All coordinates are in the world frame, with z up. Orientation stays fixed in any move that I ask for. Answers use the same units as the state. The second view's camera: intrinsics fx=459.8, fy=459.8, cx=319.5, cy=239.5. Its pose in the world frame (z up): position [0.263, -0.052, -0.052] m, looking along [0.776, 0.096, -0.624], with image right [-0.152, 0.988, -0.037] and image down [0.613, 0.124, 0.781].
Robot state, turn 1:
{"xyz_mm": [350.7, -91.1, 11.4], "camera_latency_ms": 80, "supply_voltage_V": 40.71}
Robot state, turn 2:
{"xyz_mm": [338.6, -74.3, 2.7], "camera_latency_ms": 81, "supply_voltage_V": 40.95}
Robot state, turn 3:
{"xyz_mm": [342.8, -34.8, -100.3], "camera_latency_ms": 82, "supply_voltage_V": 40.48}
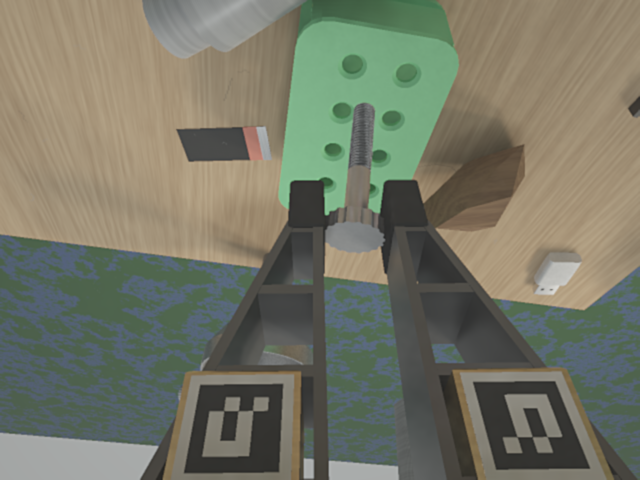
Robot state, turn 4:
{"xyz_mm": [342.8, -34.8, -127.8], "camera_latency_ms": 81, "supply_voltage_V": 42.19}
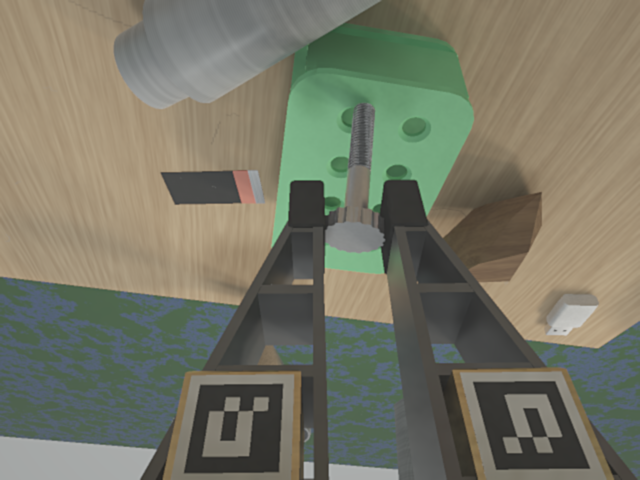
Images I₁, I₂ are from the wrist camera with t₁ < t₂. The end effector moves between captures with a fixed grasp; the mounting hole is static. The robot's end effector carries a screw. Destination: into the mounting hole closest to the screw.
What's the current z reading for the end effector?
-127.8 mm
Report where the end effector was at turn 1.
[350.7, -91.1, 11.4]
